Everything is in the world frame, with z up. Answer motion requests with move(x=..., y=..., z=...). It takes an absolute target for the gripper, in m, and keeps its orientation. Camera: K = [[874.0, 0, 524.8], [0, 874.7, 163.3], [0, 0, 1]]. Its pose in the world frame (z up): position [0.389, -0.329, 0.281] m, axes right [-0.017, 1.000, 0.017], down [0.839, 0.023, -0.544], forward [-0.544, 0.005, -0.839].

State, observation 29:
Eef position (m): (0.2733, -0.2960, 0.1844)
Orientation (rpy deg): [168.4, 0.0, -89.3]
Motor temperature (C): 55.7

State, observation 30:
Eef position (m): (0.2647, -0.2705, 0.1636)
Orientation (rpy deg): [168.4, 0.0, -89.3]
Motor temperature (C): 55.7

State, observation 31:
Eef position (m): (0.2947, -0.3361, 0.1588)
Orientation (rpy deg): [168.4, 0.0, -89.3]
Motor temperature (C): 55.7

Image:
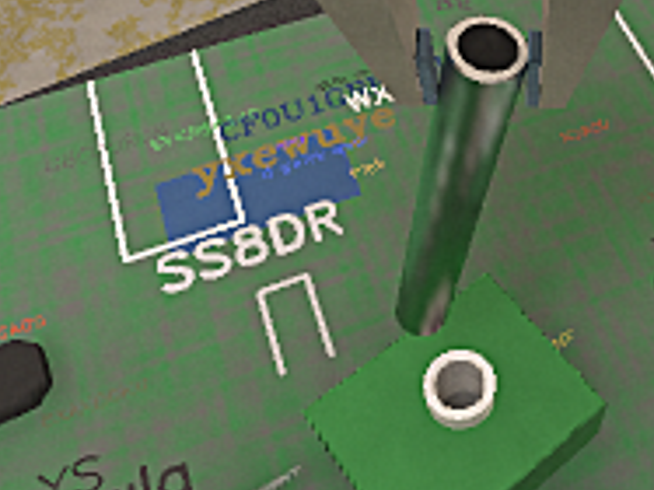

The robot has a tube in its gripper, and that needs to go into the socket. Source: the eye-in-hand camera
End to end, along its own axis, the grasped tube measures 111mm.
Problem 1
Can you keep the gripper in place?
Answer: move(x=0.2947, y=-0.3361, z=0.1588)

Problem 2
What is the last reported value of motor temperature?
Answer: 55.7 C

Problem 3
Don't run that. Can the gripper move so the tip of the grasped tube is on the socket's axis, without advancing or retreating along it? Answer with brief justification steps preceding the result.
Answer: Now at (0.2947, -0.3361, 0.1588)
Move by (0.0121, 0.0098, 0.0000)
x: 0.2947 + 0.0121 = 0.3068
y: -0.3361 + 0.0098 = -0.3263
z: 0.1588 + 0.0000 = 0.1588
Final answer: move(x=0.3068, y=-0.3263, z=0.1588)
